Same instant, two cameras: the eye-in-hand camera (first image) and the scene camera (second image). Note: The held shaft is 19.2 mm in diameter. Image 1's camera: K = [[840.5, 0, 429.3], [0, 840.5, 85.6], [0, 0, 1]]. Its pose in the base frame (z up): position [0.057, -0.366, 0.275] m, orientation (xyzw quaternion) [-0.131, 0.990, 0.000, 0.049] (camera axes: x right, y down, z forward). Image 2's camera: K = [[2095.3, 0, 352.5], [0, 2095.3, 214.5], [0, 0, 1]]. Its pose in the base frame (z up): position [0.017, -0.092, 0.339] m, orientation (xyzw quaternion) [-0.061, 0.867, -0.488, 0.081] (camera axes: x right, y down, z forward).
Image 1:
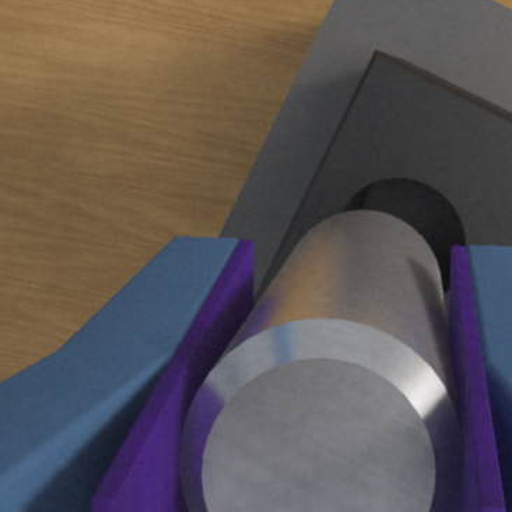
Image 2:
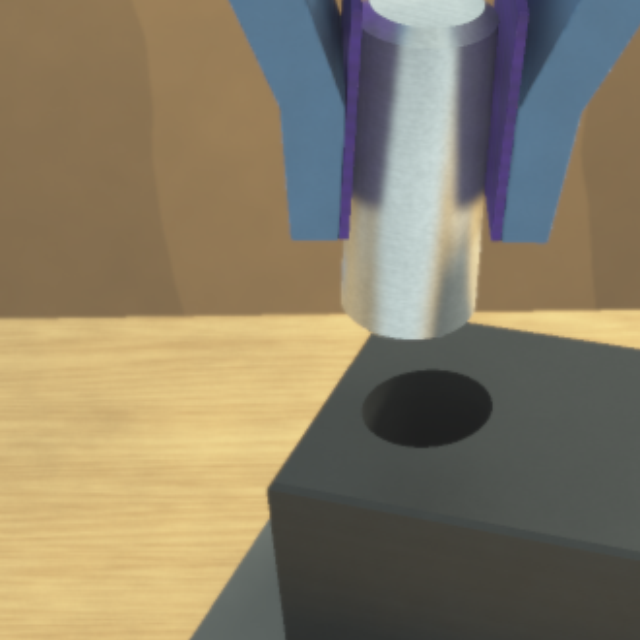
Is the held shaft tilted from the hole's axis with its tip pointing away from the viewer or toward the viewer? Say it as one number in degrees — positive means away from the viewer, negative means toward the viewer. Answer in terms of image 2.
1.1
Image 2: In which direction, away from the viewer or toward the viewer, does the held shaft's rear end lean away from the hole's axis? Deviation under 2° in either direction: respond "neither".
neither
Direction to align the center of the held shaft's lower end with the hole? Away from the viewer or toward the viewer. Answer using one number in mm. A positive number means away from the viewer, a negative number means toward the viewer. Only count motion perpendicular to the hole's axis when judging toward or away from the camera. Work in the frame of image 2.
1.8
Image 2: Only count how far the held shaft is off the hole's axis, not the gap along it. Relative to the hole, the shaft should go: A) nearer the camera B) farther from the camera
B
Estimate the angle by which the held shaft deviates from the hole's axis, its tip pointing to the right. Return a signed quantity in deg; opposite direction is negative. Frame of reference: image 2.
-6.8
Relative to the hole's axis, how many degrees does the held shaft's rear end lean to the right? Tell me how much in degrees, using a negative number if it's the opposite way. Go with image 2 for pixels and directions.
6.8
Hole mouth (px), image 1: (398, 244)
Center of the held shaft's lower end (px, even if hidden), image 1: (363, 284)
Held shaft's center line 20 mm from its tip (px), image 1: (351, 334)
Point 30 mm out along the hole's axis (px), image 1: (362, 292)
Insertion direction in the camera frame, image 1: [0.10, 0.01, 1.00]
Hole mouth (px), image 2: (427, 407)
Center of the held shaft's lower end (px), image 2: (407, 312)
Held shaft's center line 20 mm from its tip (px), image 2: (414, 193)
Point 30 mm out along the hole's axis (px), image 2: (413, 236)
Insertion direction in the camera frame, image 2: [0.08, 0.86, 0.51]
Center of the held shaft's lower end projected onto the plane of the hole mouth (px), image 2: (415, 415)
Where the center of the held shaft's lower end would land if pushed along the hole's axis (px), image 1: (385, 256)
